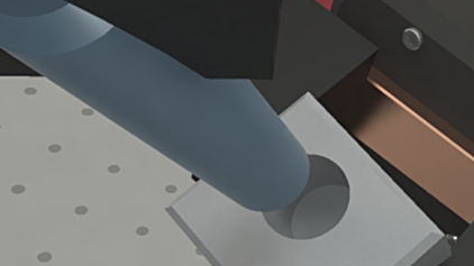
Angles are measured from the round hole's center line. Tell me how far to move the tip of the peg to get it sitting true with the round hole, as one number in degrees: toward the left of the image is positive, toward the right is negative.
-3.2°
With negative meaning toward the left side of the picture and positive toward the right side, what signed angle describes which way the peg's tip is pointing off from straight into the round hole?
-3.2°
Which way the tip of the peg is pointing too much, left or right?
It points too much to the left.
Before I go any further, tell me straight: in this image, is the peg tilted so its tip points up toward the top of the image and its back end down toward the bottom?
Yes
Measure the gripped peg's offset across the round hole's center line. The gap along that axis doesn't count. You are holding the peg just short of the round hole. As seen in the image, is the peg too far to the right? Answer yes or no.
No
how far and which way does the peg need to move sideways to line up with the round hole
1.6 mm right
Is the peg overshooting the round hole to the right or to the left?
left
